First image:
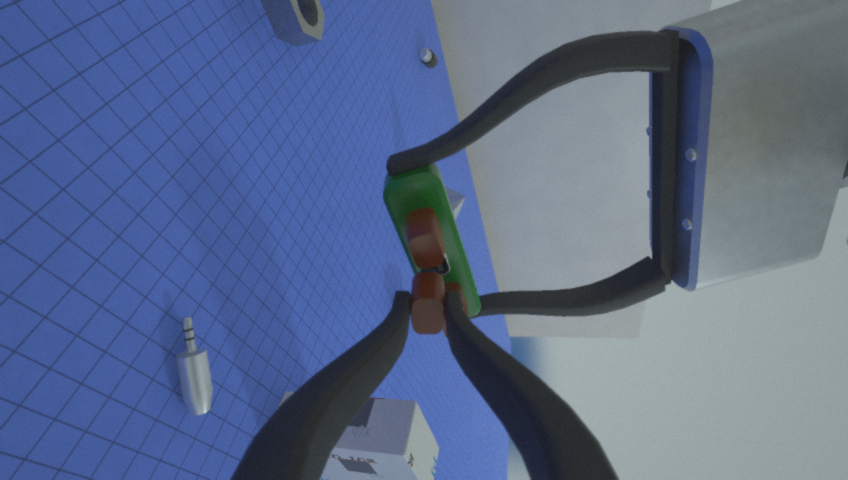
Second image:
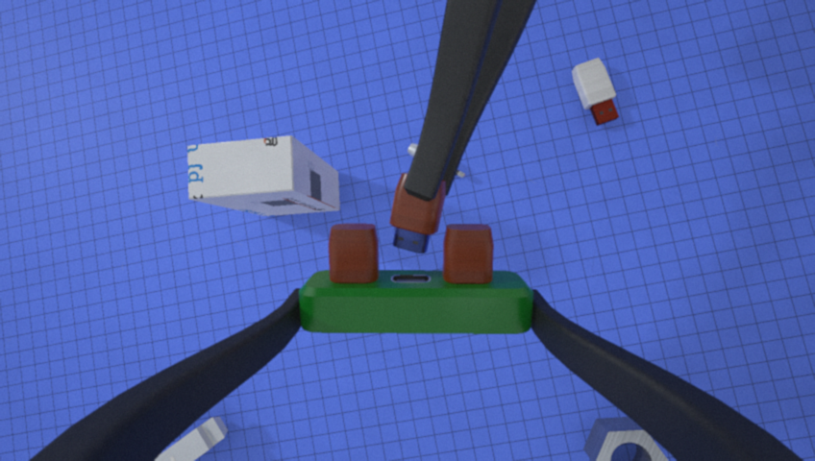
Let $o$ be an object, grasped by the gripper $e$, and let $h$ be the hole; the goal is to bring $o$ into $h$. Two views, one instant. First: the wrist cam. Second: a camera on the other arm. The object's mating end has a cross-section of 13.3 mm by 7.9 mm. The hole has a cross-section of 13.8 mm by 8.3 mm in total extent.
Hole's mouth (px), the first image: (438, 263)
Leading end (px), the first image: (427, 281)
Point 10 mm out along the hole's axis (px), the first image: (439, 276)
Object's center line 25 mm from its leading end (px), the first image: (427, 312)
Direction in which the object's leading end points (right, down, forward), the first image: [0.01, -0.37, 0.93]
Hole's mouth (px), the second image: (410, 278)
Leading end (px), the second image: (409, 248)
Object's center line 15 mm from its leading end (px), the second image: (417, 210)
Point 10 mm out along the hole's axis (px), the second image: (410, 252)
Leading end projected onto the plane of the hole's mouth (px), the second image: (409, 273)
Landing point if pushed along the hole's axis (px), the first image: (426, 267)
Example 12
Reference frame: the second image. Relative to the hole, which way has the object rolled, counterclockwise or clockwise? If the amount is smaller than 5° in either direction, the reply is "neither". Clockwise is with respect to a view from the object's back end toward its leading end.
Clockwise
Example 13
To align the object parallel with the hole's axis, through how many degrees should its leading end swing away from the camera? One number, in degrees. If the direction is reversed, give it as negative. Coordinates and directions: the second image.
-0.3
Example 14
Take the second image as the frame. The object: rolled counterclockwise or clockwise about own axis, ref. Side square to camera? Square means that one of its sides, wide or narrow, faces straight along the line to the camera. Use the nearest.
Clockwise
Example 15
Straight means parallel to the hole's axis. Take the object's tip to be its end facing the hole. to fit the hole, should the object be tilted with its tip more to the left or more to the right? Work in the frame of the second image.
right
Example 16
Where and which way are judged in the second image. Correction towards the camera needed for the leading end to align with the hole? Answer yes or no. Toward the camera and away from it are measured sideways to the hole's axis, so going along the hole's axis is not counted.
Yes
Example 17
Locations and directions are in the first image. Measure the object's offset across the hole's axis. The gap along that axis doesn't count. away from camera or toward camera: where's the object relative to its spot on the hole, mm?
away from camera, 2 mm
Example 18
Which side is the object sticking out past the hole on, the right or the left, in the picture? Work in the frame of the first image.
left
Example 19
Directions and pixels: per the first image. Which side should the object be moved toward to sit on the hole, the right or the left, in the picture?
right
